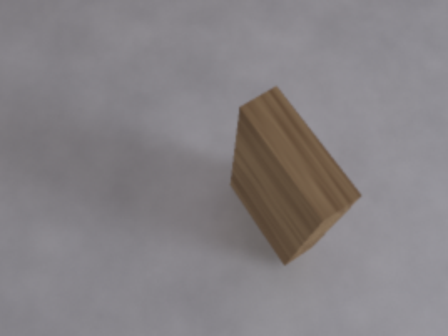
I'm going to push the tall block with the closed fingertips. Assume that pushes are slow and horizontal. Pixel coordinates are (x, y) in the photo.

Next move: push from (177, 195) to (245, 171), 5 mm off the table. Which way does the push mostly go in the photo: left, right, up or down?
right

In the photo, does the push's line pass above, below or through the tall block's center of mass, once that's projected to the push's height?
Above it

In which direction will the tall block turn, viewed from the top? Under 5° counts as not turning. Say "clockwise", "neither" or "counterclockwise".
clockwise
